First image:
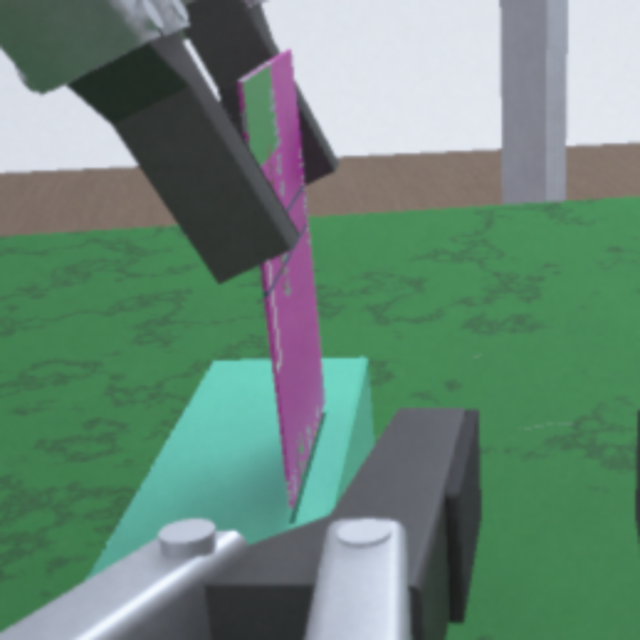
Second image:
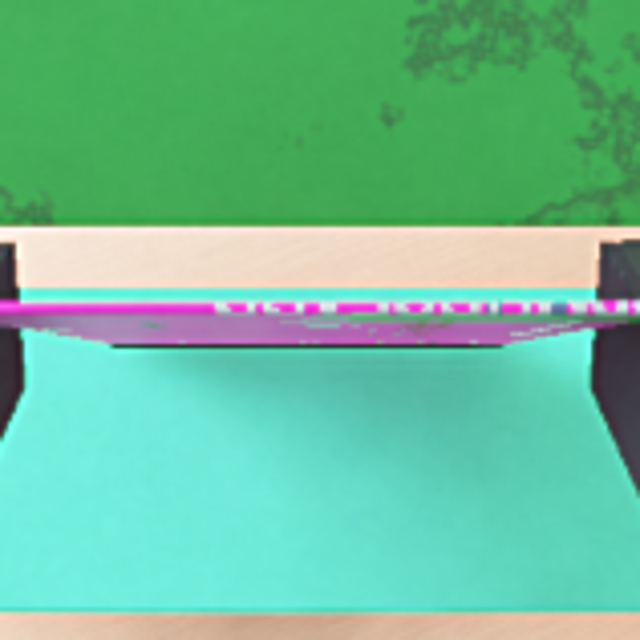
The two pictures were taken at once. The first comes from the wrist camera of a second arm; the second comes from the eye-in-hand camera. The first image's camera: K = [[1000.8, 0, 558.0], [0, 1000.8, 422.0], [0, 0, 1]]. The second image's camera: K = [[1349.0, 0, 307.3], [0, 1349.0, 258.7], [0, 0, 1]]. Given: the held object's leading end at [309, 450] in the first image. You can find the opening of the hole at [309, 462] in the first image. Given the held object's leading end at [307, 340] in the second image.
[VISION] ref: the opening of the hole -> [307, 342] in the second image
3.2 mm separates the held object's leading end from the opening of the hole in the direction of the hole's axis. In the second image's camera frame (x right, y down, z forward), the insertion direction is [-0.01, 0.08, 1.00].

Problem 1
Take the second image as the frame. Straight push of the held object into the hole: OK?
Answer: Yes. It's lined up and straight, so guide it straight in.
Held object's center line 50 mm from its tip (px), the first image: [286, 241]
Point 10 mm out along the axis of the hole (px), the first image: [305, 424]
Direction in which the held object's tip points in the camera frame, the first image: [-0.01, 0.90, 0.44]
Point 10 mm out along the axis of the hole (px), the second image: [307, 340]
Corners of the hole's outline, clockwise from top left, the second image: [117, 338], [497, 338], [497, 347], [117, 347]
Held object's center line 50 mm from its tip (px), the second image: [307, 326]
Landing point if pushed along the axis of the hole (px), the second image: [307, 341]
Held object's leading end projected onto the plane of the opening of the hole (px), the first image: [310, 462]
